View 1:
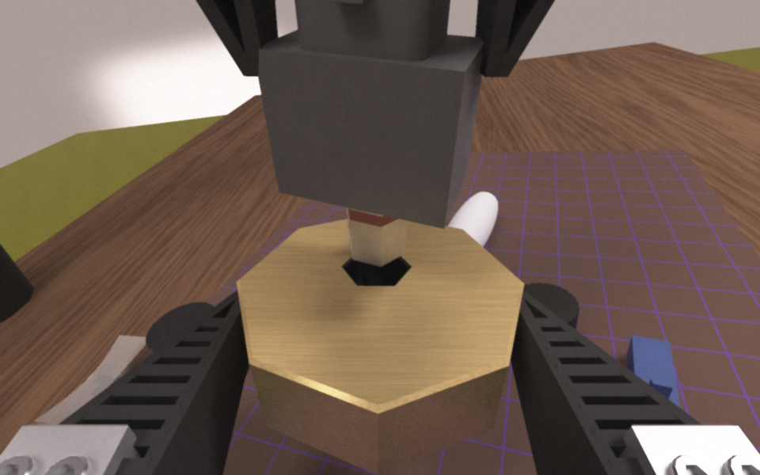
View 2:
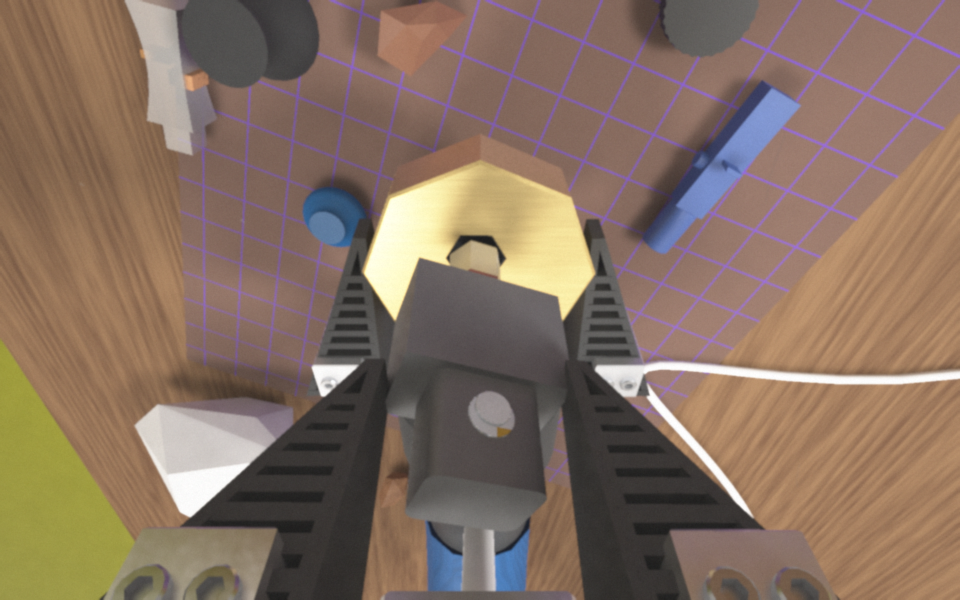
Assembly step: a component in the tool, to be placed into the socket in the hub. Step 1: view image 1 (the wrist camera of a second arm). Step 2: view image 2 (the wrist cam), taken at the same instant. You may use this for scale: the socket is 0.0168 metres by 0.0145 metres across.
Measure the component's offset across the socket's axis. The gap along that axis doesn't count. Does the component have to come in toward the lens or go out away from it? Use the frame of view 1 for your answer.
in

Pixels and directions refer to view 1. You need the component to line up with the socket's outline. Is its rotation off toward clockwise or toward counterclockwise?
It's off toward clockwise.

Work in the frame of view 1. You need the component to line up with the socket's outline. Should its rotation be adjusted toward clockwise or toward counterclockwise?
It should be adjusted toward counterclockwise.

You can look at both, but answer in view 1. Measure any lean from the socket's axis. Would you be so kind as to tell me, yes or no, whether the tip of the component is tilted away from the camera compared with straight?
Yes

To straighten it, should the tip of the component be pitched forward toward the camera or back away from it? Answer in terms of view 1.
The tip should be pitched forward toward the camera.
